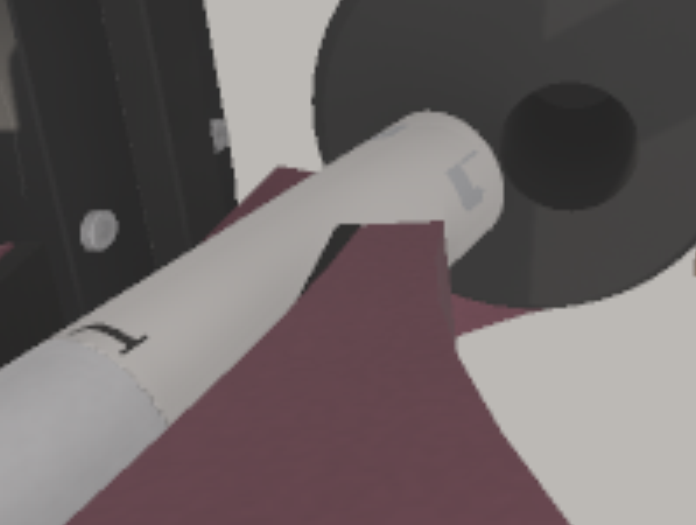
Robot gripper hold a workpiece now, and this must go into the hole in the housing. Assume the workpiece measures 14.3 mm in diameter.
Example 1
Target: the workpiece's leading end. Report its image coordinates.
(444, 175)
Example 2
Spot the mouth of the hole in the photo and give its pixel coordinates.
(569, 147)
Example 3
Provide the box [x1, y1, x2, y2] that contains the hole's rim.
[499, 82, 639, 210]
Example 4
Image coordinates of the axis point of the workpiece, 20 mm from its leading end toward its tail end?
(309, 279)
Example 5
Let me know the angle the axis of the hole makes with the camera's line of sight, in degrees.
25
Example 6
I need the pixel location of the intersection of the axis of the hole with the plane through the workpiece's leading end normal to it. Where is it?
(568, 163)
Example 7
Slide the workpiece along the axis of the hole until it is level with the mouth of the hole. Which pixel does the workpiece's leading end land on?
(449, 159)
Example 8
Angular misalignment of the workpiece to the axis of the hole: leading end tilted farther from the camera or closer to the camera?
Closer
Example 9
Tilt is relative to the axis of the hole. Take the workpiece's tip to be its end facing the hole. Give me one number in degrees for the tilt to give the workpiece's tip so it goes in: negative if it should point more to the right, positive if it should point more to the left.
+24°
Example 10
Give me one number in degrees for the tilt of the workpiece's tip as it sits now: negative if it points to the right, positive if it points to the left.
-24°
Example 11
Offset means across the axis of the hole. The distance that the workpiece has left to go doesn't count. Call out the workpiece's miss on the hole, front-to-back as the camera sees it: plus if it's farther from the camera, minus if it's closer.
+3.8 mm
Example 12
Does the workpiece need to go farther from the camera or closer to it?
Closer to the camera, by 3.8 mm.
